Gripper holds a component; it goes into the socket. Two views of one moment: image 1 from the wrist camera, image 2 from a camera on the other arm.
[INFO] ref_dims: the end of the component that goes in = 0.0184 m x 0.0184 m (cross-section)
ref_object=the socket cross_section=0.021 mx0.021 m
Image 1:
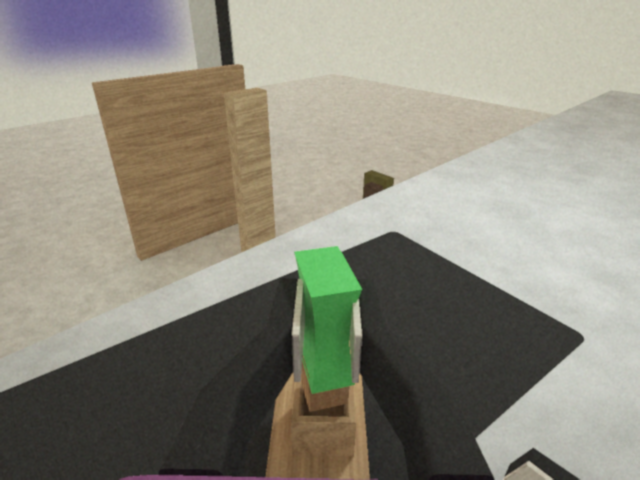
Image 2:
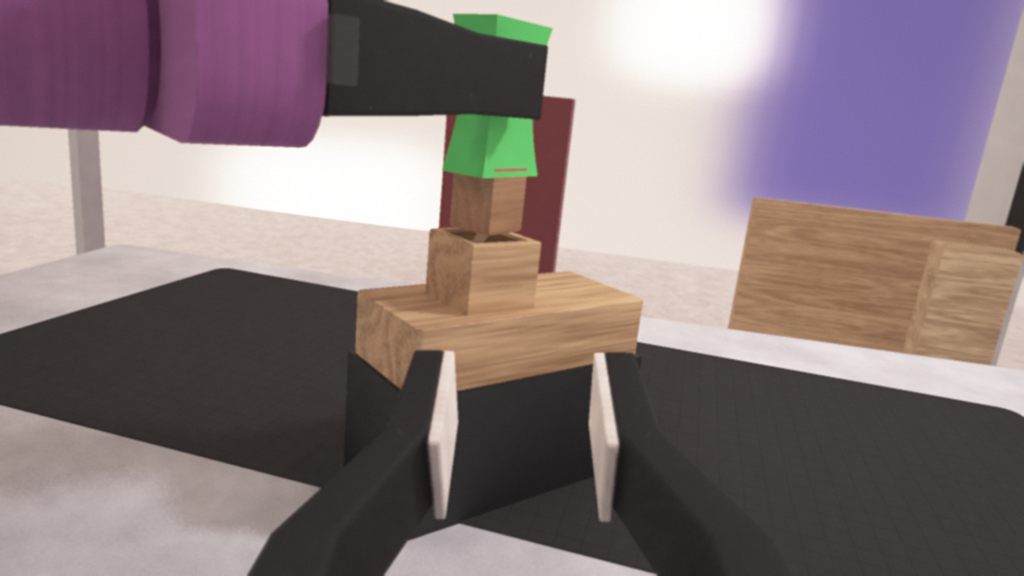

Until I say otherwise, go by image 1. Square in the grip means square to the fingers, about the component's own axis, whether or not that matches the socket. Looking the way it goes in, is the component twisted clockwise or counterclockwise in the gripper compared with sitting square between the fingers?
It's twisted counterclockwise in the gripper.

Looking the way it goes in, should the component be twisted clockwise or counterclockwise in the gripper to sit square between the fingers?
It should be twisted clockwise in the gripper.

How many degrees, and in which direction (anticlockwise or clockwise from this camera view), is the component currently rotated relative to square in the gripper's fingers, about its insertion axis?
16°, anticlockwise

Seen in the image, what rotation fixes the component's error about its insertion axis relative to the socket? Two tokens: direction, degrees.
clockwise 16
